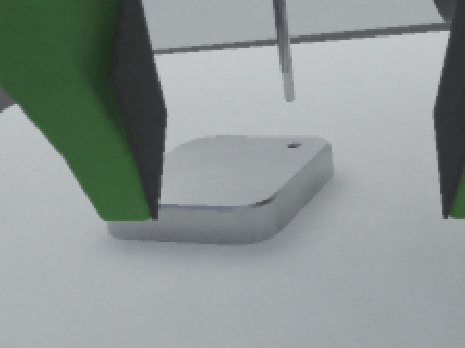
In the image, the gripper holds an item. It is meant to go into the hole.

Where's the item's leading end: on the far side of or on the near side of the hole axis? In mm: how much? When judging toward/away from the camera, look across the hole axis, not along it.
Hard to tell from this view: somewhere between 6.0 mm to the near side and 5.0 mm to the far side. A closer look or another angle would help.
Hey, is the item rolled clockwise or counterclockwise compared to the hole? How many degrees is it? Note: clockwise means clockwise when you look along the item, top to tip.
Unclear from this view: somewhere between 29° clockwise and 51° counterclockwise. I'd look again from closer, or from another side.
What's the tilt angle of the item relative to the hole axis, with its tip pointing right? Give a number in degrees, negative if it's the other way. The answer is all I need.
0
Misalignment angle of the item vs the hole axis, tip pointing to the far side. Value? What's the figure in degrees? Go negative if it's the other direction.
0
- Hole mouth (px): (294, 145)
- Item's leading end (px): (290, 100)
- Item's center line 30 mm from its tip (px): (279, 10)
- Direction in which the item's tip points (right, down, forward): [0.10, 0.94, 0.31]
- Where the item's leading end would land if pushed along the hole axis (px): (295, 145)
